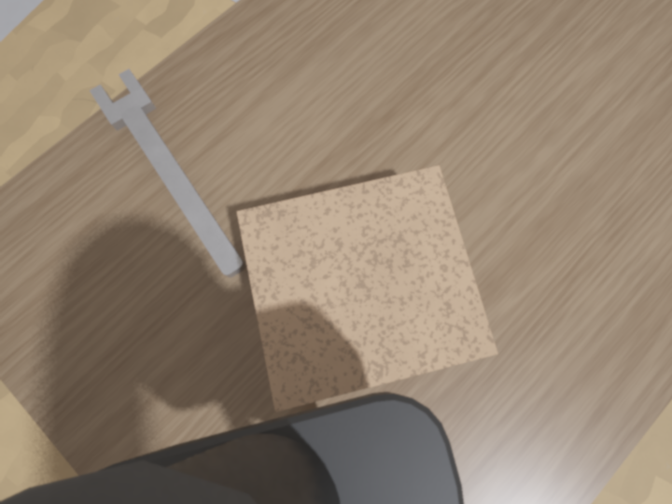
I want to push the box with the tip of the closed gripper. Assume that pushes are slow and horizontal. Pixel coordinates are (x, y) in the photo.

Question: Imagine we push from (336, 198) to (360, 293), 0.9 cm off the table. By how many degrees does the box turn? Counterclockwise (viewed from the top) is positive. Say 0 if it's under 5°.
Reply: 0
